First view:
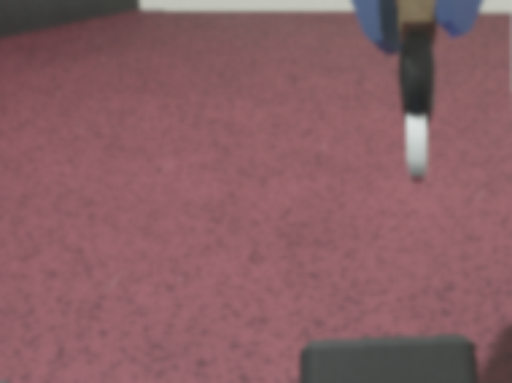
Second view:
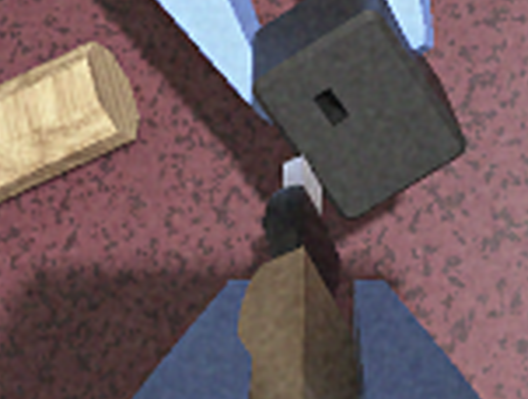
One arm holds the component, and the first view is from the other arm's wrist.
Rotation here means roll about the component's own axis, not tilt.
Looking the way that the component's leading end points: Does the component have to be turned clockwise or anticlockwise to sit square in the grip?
Clockwise

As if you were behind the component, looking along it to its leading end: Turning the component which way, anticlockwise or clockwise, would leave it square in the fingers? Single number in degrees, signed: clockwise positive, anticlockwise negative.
26

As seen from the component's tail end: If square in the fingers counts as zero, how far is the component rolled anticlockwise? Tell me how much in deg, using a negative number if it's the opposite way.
26

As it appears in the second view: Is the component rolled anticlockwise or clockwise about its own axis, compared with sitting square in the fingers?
Anticlockwise
